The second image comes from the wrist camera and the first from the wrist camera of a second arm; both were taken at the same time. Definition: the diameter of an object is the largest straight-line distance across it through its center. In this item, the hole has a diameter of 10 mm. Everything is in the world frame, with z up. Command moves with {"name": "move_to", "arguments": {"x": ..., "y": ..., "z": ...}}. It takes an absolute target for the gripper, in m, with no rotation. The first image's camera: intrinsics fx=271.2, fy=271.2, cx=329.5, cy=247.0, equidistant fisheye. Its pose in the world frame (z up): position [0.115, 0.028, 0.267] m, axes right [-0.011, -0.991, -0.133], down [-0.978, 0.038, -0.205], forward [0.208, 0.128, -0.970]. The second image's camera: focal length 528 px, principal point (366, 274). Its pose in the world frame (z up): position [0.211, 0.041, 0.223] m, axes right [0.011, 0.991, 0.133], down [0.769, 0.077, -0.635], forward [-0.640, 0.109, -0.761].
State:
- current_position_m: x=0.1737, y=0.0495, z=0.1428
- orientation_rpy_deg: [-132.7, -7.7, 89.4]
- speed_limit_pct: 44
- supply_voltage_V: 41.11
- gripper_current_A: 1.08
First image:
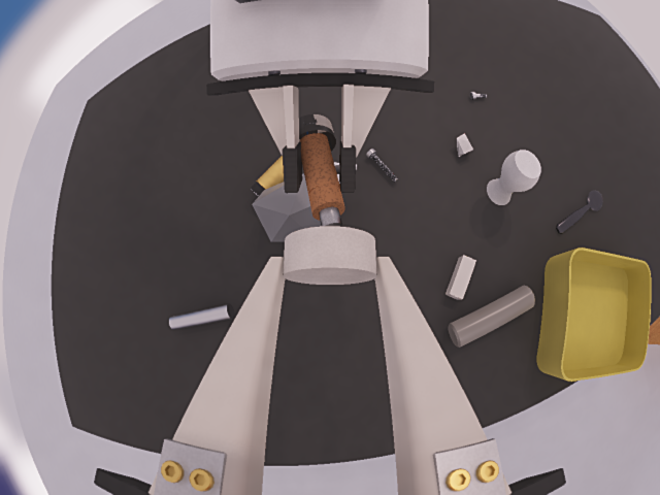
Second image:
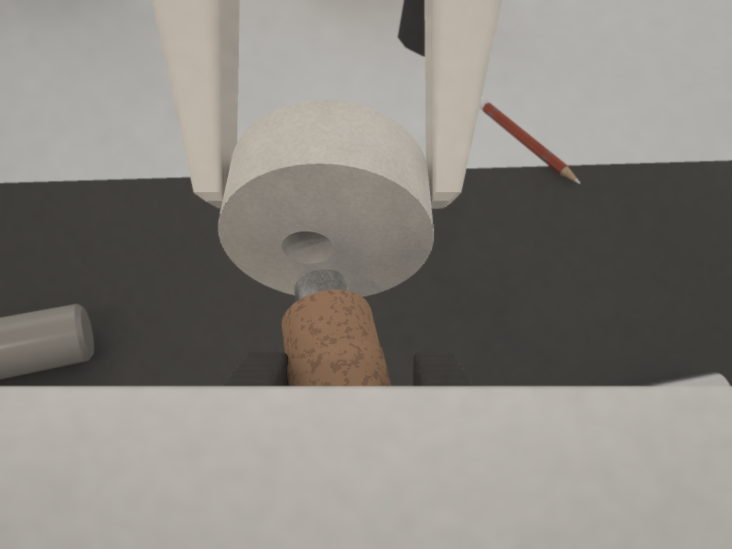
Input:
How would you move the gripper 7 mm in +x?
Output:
{"name": "move_to", "arguments": {"x": 0.1807, "y": 0.0495, "z": 0.1428}}
